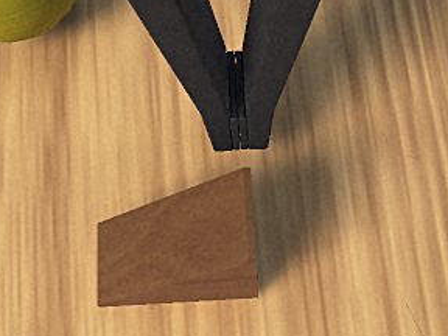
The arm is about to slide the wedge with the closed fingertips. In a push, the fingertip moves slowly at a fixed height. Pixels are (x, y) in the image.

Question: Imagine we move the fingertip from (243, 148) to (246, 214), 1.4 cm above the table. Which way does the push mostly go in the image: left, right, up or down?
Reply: down

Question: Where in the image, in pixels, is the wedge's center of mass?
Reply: (195, 247)

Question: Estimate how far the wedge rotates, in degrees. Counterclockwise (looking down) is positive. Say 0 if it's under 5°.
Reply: -24
